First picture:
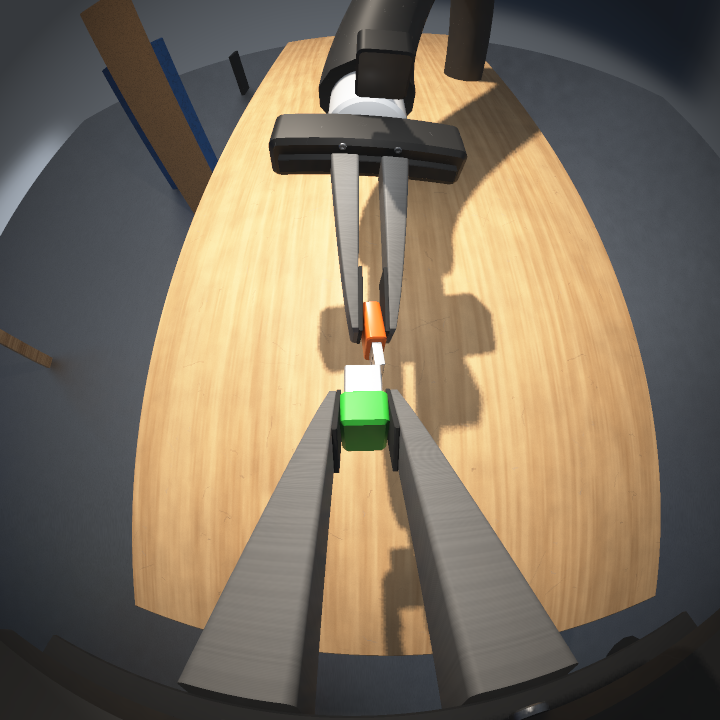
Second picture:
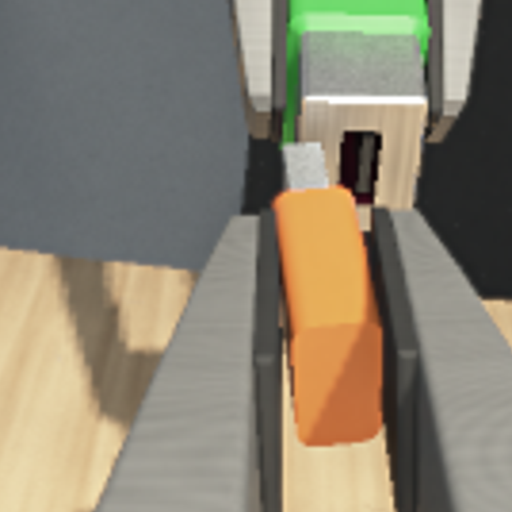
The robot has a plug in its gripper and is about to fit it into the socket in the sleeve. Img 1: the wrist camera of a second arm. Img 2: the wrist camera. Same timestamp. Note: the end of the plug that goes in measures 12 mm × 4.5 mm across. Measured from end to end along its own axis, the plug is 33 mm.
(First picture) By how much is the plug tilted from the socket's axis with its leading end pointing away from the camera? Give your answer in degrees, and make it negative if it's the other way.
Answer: +6.5

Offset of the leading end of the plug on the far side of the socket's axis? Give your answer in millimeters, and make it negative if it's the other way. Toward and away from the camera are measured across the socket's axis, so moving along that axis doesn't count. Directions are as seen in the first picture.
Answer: -0.7

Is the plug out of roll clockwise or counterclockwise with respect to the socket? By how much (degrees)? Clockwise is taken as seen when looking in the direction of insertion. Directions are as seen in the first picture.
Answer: counterclockwise, 4.2°

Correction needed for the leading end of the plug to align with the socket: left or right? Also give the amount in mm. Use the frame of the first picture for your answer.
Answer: left, 7.0 mm

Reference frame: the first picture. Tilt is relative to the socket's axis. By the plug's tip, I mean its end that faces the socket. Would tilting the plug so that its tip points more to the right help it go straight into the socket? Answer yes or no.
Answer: no

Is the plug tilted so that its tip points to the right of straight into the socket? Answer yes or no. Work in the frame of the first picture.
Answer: yes
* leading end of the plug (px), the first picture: (378, 372)
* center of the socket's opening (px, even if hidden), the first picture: (362, 380)
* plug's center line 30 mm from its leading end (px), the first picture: (370, 319)
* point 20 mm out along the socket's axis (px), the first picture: (361, 346)
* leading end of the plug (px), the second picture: (303, 182)
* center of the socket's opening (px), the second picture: (358, 169)
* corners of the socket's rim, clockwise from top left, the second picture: (342, 131), (383, 132), (374, 205), (335, 204)
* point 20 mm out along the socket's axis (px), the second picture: (367, 292)
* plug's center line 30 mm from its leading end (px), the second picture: (334, 363)
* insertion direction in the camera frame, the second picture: [-0.02, -0.64, 0.76]
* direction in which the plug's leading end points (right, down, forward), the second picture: [-0.11, -0.56, 0.82]
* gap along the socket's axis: 3.6 mm
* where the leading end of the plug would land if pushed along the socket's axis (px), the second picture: (302, 161)
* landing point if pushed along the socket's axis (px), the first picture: (379, 379)

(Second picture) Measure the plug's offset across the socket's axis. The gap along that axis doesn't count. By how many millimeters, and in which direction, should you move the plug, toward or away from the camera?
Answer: 1.7 mm away from the camera
